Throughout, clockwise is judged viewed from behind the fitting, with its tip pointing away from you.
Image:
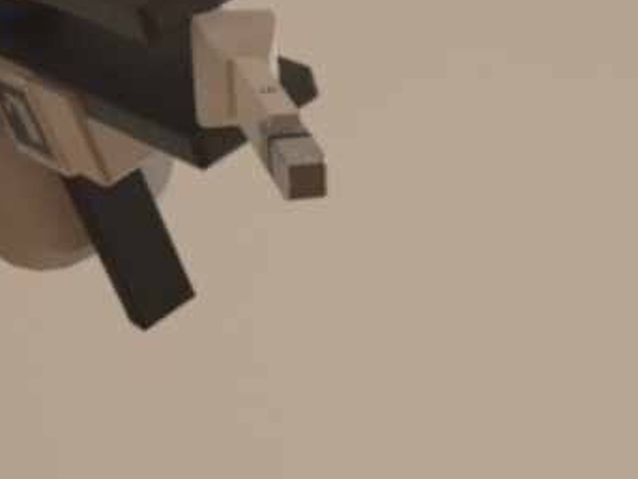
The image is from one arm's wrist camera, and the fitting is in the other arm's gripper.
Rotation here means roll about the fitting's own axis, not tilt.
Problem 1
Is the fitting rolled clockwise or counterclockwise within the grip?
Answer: Counterclockwise

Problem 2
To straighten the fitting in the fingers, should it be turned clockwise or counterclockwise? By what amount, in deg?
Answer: Clockwise, 17°
